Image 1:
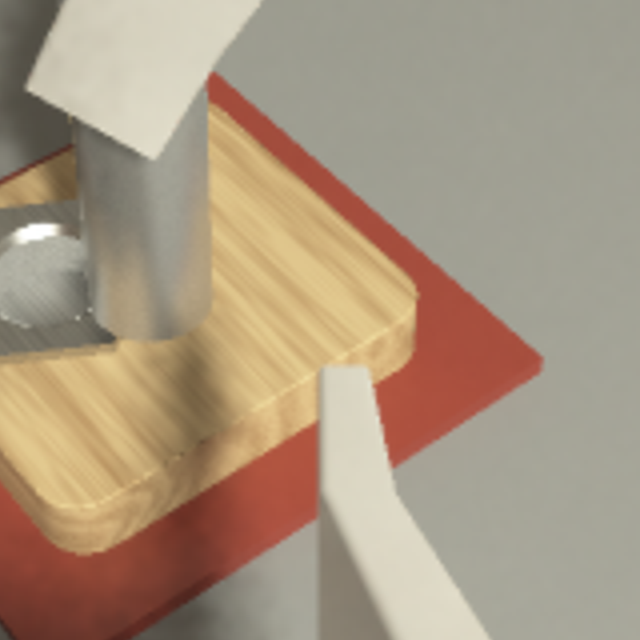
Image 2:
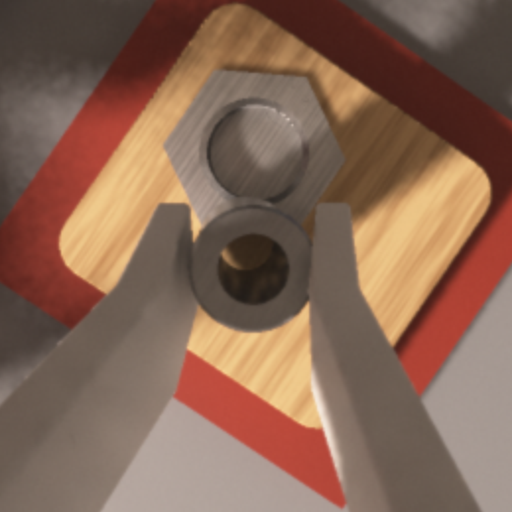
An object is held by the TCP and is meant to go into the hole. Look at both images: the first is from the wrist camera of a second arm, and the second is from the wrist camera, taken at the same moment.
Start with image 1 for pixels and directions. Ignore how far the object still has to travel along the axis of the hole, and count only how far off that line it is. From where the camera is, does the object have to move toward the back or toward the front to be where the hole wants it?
back

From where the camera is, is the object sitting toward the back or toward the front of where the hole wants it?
front

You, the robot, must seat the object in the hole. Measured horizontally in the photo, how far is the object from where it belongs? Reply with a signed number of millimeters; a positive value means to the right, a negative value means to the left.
+16.9 mm

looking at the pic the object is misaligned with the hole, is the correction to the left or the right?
to the left

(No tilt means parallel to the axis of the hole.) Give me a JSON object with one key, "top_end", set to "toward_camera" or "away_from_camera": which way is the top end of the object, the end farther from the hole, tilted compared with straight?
{"top_end": "away_from_camera"}

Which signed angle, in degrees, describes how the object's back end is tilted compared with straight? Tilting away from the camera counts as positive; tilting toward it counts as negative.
+4.0°

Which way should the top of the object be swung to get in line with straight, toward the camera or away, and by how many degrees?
Toward the camera, 4.0°

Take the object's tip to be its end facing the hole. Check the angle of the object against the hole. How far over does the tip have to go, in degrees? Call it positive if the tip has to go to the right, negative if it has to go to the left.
+2.1°

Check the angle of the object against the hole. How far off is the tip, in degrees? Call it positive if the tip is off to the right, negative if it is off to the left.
-2.1°
